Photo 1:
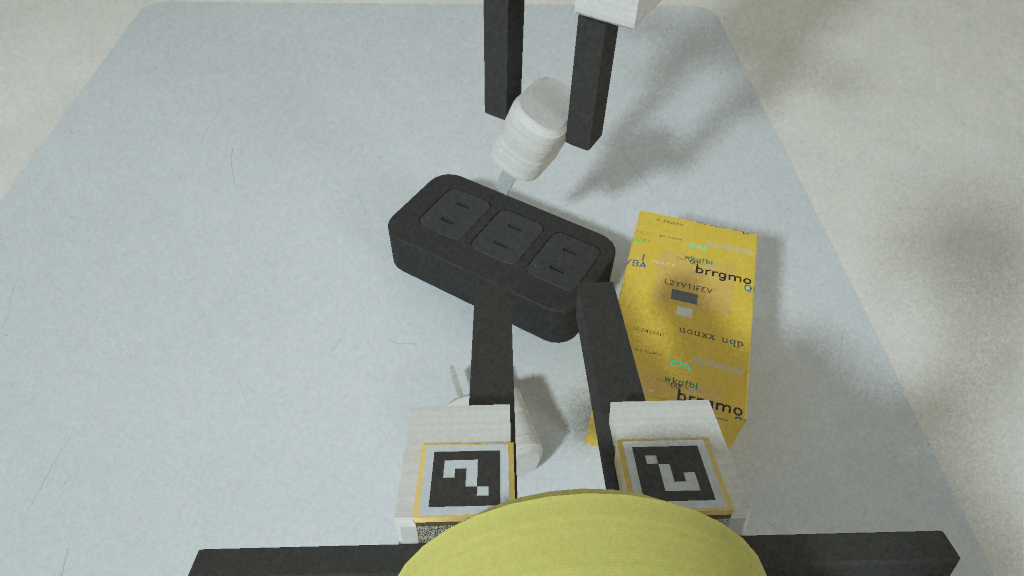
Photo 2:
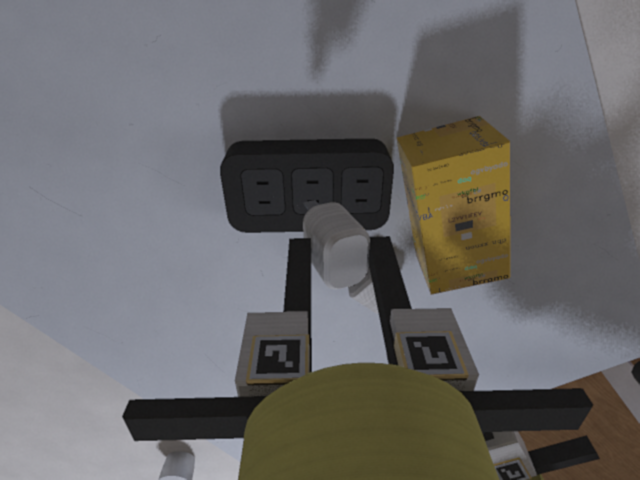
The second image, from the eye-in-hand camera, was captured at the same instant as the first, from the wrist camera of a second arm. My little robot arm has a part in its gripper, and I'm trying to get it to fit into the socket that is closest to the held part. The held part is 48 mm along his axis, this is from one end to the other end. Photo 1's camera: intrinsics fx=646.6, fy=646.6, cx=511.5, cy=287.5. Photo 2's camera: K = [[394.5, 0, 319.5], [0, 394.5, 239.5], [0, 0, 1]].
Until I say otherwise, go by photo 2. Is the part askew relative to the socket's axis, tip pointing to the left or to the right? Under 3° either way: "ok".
Left
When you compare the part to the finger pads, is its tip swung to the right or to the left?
Left
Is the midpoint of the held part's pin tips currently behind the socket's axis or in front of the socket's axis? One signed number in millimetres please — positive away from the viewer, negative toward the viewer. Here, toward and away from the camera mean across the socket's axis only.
-2
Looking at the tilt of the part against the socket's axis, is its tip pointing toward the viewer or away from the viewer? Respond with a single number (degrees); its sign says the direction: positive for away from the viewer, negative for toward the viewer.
1
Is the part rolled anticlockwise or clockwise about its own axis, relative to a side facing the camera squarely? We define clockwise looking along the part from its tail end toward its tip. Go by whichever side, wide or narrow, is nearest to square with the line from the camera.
Clockwise
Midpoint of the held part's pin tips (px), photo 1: [508, 182]
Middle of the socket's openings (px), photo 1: [508, 235]
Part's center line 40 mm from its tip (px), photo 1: [543, 117]
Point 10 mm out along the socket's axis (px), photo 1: [508, 219]
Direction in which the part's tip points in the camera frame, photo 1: [-0.33, 0.48, 0.81]
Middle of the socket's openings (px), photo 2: [312, 191]
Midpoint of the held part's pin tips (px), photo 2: [309, 212]
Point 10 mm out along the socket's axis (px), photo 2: [312, 199]
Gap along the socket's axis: 29 mm
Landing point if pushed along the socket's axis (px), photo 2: [309, 188]
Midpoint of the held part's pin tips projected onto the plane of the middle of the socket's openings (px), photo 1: [507, 231]
